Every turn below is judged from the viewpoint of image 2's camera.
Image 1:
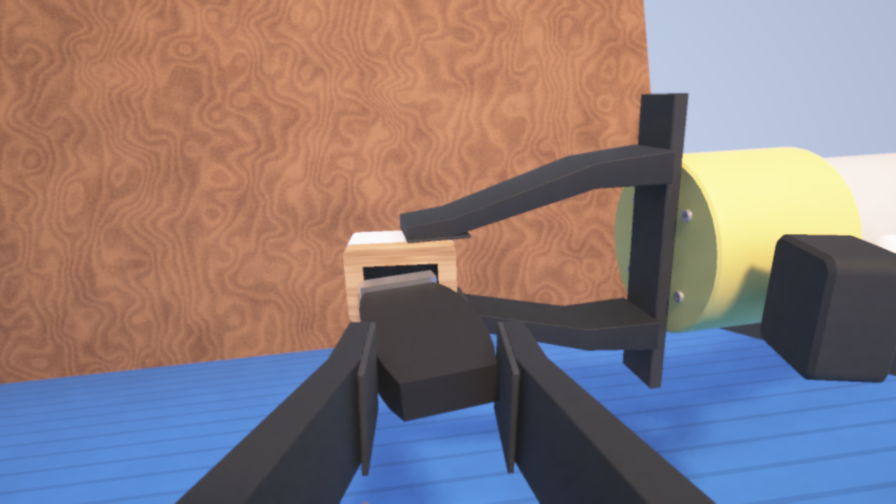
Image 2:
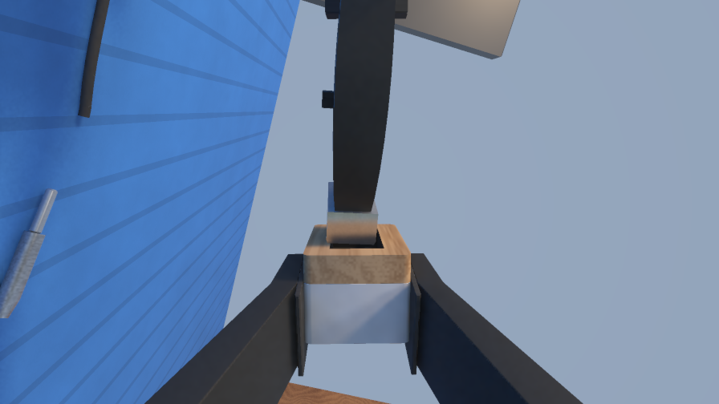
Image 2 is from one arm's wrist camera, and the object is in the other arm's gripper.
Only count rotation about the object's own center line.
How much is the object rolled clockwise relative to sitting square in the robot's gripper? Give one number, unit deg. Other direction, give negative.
-6
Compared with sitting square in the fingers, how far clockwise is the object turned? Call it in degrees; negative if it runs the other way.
-6
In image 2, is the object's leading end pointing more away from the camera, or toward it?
away
